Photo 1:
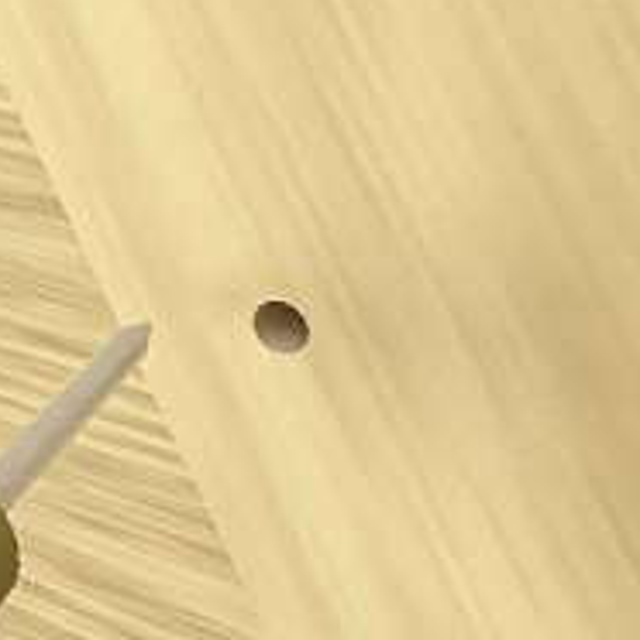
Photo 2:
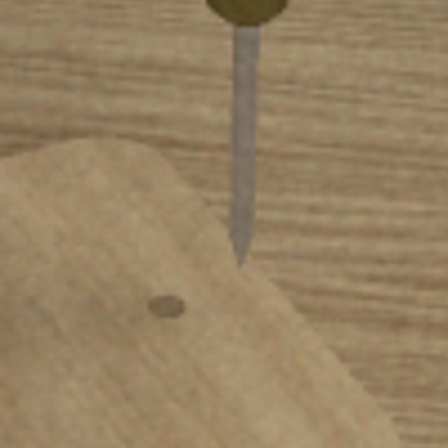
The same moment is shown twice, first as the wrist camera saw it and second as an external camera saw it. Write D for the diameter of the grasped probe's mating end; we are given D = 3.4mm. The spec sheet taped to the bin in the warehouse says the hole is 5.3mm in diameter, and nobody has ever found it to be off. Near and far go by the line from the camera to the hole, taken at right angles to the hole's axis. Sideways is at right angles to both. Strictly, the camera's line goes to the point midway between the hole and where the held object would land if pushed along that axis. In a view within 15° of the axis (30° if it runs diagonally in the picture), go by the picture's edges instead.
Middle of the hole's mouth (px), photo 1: (280, 327)
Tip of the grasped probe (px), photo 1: (149, 323)
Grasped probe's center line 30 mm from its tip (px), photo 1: (15, 470)
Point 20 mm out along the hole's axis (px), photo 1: (212, 420)
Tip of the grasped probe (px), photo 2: (240, 265)
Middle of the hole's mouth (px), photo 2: (167, 306)
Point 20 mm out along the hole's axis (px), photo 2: (168, 182)
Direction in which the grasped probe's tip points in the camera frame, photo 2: [-0.05, 0.66, 0.75]
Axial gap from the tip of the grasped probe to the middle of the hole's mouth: 0.0082 m
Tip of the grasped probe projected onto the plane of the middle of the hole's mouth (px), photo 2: (239, 315)
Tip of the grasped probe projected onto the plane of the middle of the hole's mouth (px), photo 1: (179, 290)
